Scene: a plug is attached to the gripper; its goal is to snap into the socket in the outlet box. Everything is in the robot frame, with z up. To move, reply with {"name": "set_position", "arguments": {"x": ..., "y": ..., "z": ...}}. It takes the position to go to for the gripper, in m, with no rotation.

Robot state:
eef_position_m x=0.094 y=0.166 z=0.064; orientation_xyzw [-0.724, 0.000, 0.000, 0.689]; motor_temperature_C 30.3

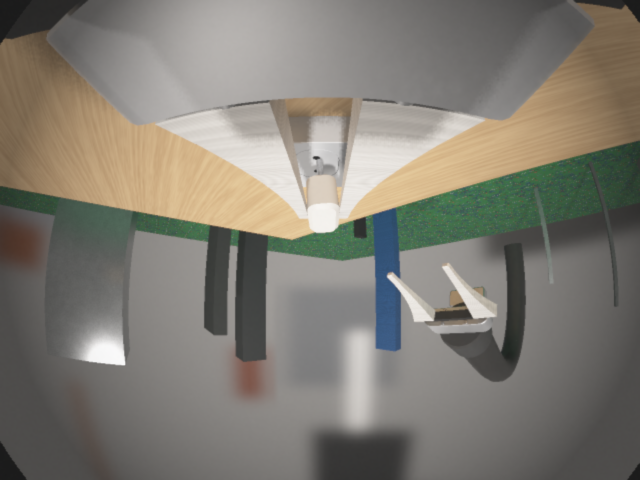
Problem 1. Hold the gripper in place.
{"name": "set_position", "arguments": {"x": 0.094, "y": 0.166, "z": 0.064}}
